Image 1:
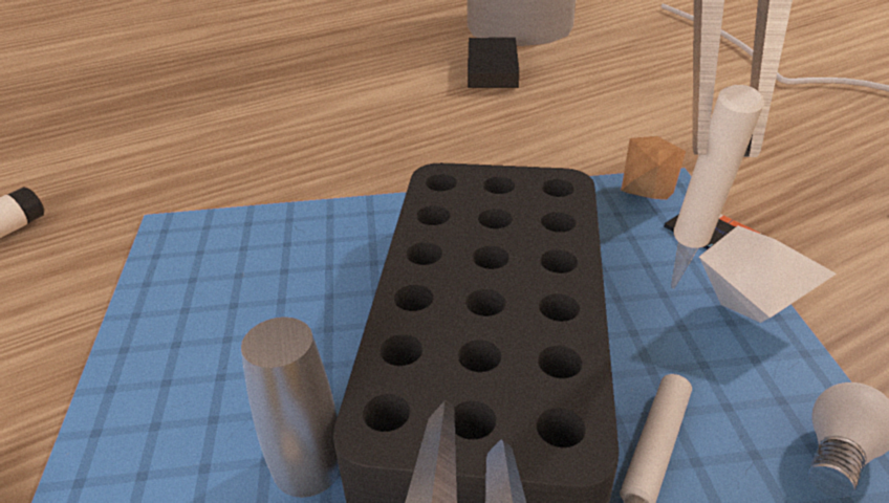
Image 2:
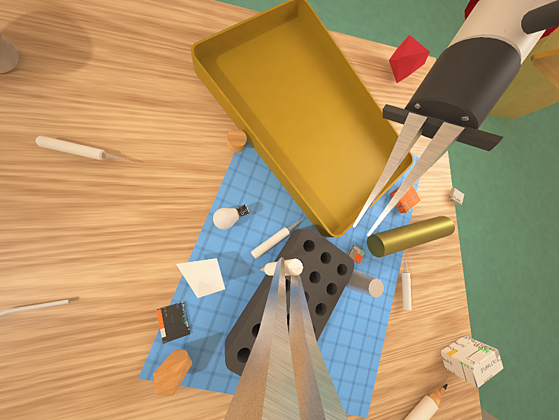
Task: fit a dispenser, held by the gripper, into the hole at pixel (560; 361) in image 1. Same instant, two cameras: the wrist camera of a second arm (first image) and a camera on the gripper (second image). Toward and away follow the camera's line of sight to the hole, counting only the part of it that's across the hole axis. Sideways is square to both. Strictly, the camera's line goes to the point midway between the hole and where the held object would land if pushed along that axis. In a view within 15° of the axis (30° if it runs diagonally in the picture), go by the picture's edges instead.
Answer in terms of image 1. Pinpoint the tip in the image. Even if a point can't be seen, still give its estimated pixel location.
(672, 287)
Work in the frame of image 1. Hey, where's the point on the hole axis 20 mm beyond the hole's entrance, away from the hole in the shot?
(565, 311)
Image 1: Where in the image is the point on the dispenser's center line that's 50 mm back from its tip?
(717, 165)
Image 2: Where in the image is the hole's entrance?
(297, 265)
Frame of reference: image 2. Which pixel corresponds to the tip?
(261, 269)
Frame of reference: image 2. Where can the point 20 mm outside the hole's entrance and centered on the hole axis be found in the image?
(305, 268)
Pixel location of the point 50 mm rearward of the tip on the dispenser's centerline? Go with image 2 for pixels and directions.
(282, 268)
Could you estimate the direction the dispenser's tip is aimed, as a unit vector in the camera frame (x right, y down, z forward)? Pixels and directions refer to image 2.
[-0.38, 0.28, 0.88]
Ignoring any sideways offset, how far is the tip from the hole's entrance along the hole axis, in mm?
11.8 mm
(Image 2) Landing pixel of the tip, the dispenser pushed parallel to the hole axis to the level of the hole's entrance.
(258, 267)
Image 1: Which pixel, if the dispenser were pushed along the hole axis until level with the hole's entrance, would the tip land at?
(665, 315)
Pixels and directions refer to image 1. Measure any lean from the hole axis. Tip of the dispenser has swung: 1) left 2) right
1
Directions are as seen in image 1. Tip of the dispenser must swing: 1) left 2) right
2
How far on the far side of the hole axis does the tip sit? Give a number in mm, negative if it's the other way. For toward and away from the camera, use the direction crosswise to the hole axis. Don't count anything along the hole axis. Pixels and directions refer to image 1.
28.7
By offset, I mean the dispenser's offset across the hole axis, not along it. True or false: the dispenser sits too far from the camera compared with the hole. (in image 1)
True
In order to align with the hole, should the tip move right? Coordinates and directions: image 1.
no
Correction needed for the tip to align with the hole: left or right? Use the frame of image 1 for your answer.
left
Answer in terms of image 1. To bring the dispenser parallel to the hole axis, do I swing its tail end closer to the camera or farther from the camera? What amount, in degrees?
farther, 12.2°
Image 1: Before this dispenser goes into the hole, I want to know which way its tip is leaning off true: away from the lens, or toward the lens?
Away from the lens
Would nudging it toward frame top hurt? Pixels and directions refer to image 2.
No
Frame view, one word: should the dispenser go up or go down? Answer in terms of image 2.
up
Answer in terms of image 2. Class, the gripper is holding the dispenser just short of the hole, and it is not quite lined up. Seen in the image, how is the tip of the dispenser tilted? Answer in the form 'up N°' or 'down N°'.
down 12.6°
